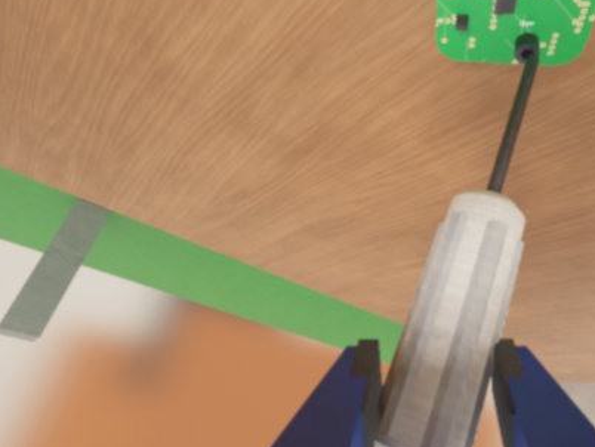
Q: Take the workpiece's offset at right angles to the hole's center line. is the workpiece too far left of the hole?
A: no
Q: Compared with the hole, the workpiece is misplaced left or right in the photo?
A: Right
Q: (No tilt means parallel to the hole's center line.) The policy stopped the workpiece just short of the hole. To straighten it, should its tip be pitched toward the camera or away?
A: Its tip should be pitched away from the camera.
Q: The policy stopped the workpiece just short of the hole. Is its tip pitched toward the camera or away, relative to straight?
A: Its tip is pitched toward the camera.
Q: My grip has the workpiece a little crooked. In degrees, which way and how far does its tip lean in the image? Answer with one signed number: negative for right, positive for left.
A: -13°
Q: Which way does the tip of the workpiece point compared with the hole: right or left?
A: Right
